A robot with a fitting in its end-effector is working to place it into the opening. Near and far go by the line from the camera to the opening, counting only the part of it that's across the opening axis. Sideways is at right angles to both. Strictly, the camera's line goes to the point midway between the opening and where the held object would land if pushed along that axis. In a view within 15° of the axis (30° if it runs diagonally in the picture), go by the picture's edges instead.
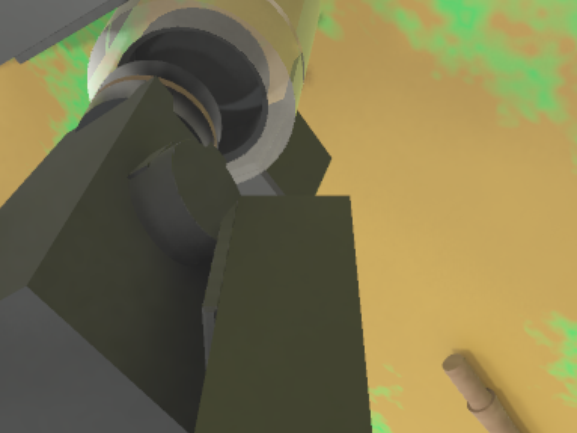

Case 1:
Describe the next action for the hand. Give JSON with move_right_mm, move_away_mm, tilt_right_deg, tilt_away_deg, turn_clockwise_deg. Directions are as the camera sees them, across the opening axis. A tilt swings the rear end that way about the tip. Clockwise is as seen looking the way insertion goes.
{"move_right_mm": 3.0, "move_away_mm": -3.9, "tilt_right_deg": 0, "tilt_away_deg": 1, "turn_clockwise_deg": 0}

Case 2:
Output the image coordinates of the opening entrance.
[190, 101]

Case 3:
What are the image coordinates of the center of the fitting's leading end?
[160, 116]

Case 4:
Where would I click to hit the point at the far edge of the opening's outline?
[167, 153]

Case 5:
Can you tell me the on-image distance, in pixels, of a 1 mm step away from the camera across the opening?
6.2

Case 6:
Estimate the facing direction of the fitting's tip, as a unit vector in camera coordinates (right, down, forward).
[0.11, -0.67, 0.74]

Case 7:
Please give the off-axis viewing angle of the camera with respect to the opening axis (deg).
33 deg

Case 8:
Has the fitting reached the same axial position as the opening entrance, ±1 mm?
yes

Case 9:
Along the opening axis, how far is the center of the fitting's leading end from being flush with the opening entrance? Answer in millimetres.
0.8 mm

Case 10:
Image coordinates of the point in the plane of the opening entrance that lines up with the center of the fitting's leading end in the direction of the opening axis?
[161, 113]
